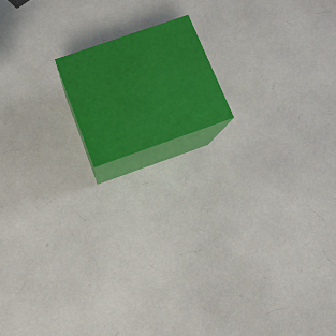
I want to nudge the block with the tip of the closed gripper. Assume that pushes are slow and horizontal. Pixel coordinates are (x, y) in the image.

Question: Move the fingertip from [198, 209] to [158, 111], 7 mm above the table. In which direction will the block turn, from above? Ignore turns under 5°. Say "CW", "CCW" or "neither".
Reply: CCW
